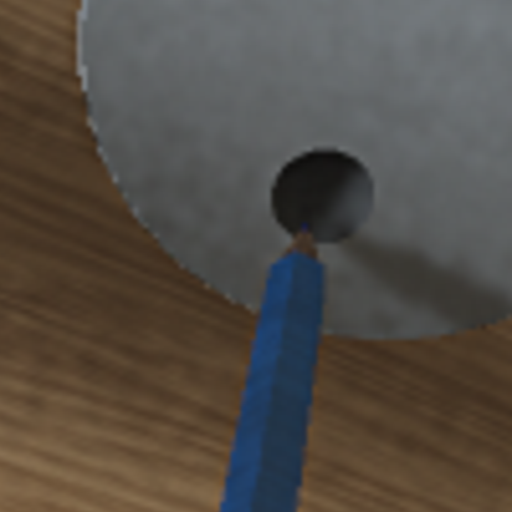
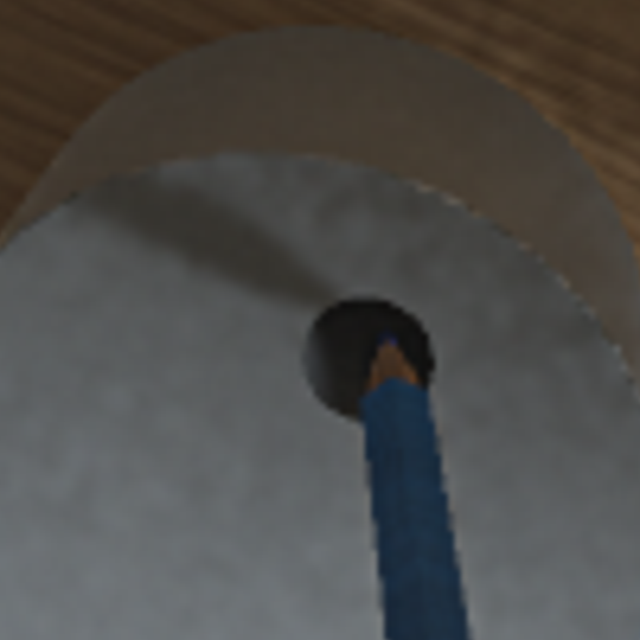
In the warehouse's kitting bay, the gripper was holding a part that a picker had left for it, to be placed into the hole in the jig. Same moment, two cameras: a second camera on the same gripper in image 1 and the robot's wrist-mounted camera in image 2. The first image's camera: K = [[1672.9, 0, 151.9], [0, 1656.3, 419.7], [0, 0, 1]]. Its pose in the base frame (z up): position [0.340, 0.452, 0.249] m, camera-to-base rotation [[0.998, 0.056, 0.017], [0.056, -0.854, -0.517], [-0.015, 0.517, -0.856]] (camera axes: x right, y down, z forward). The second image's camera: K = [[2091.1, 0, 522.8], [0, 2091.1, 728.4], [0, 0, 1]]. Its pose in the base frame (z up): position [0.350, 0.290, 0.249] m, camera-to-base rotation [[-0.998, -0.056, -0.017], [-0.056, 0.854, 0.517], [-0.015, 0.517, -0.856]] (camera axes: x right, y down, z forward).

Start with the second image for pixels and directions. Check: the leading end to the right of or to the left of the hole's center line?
Right

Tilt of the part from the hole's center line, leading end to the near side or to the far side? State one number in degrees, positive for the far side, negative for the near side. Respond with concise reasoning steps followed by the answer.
Leading end at (386, 334)
50 mm back along its center line: (422, 594)
If it were straight, that would be at (340, 563)
The difference has a component of 16.3 px to the far side
At about 11.37 px/mm, that's 16.3 / 11.37 = 1.4 mm
Its tail end leans asin(1.4 / 50) = 2° that way, so its leading end points to the near side
Answer: -2

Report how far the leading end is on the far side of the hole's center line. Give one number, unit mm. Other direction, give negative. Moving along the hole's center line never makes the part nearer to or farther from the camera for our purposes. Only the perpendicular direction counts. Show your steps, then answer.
The second image: leading end at (386, 334), hole at (368, 361)
The first image: leading end at (306, 226), hole at (322, 197)
Let g be the gap along the axis, d the offset away from the second image's camera, and s the offset to the right in the second image
s ≈ 1.2 mm
In the second image it looks -2.9 mm out along the axis: 0.37 g + 0.93 d - 0.01 s = -2.9
In the first image it looks 3.2 mm out along the axis: 0.41 g - 0.83 d - 0.39 s = 3.2
Solving: g = 1.5 mm, d = -3.7 mm
Answer: -3.7
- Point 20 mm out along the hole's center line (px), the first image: (335, 265)
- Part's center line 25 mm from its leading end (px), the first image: (293, 304)
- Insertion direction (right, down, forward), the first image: [0.01, -0.52, 0.86]
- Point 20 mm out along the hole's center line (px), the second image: (351, 441)
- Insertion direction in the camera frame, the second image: [0.01, -0.52, 0.86]
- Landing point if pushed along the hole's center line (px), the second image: (387, 329)
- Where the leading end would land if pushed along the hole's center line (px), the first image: (305, 221)
